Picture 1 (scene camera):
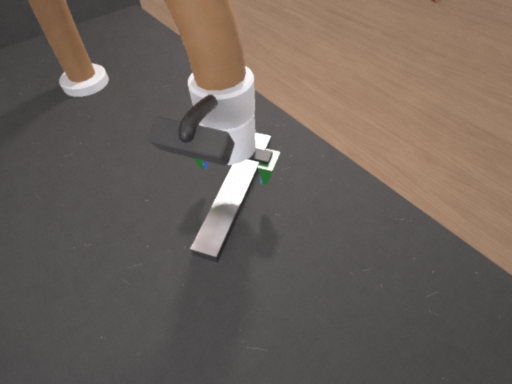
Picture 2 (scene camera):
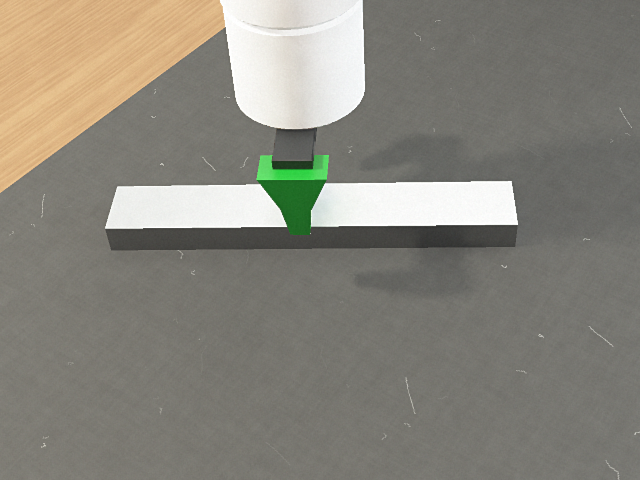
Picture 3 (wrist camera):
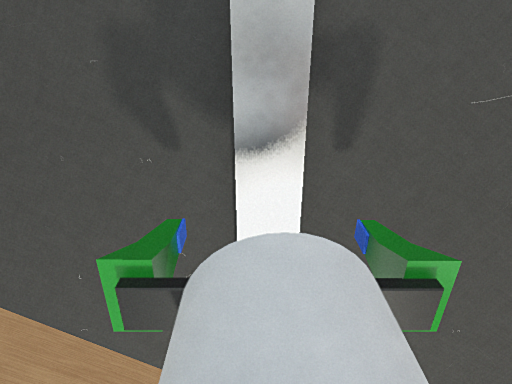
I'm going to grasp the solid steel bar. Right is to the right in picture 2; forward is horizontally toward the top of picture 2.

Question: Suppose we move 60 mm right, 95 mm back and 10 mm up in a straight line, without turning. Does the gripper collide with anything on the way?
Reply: No.
